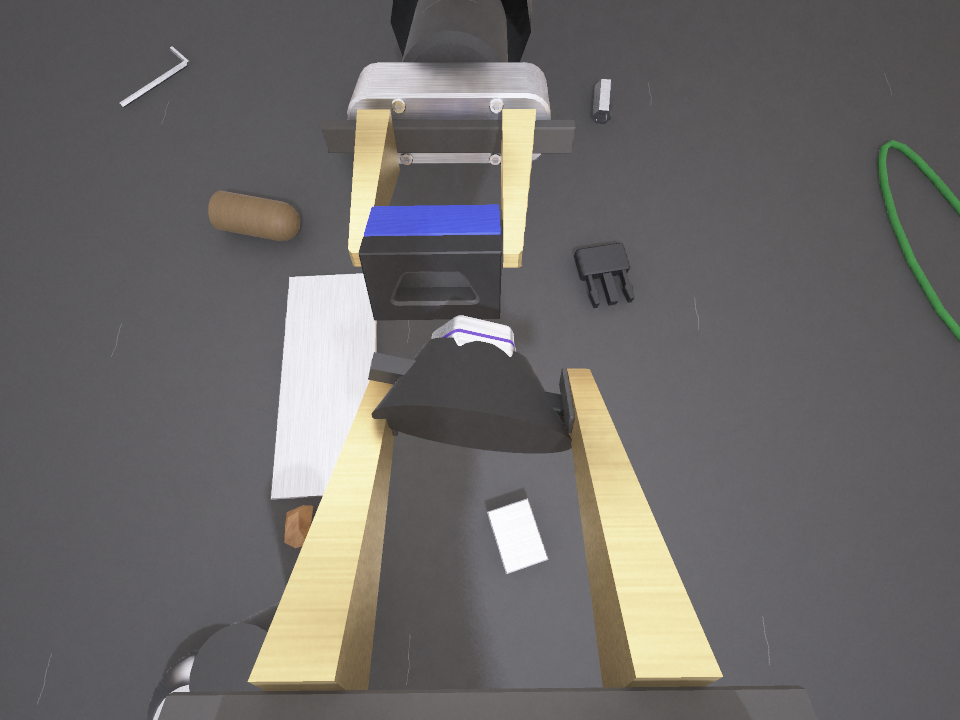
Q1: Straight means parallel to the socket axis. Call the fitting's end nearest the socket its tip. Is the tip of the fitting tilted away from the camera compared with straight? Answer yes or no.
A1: no
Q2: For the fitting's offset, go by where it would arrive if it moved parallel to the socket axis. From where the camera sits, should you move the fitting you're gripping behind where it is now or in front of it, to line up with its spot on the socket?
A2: In front
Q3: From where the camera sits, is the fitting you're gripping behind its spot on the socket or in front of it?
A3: Behind
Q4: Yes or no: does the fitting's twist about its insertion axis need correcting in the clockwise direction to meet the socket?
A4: No
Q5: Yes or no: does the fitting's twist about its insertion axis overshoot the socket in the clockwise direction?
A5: Yes
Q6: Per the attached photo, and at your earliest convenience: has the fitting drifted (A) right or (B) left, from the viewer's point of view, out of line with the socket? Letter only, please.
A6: A
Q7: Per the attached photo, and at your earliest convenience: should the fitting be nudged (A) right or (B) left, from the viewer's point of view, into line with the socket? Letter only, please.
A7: B
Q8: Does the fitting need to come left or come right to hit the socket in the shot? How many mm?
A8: Left, 12 mm
